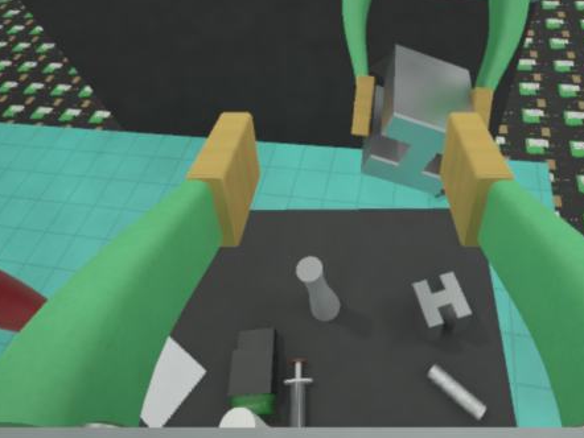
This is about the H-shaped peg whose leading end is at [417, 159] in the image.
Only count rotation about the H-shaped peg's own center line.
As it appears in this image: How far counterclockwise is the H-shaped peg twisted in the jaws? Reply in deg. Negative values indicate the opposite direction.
-16
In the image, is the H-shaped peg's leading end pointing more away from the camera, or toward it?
toward
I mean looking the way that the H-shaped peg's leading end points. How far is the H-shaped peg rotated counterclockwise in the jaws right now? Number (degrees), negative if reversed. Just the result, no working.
16
